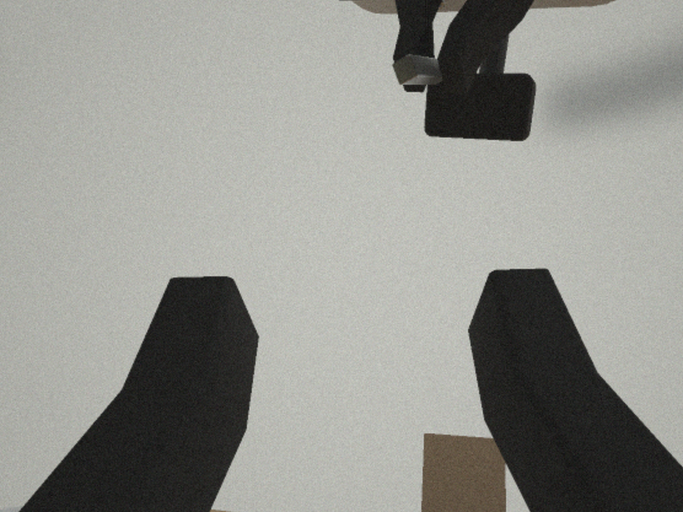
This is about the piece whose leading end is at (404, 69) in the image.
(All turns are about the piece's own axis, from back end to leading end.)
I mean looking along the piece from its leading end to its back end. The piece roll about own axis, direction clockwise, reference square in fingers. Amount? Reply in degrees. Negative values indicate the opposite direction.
-26

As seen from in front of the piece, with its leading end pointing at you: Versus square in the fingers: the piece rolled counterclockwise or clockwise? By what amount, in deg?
Counterclockwise, 26°

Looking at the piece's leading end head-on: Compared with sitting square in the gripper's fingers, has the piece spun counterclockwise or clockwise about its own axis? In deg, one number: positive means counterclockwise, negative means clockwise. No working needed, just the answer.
26
